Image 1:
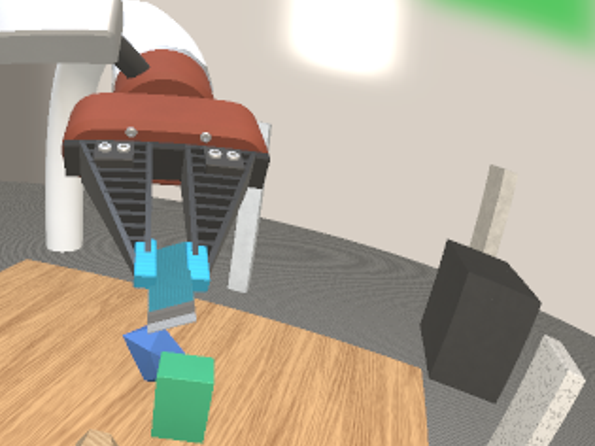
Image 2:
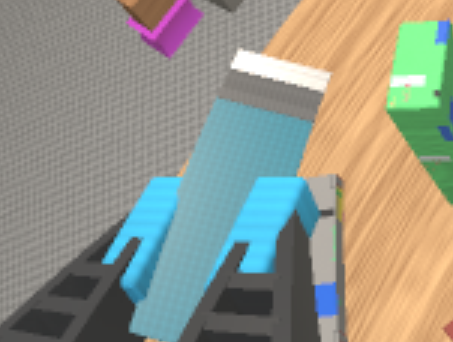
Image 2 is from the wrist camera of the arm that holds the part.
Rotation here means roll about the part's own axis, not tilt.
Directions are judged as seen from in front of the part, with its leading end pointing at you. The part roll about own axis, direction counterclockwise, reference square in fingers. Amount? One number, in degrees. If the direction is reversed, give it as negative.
23.1
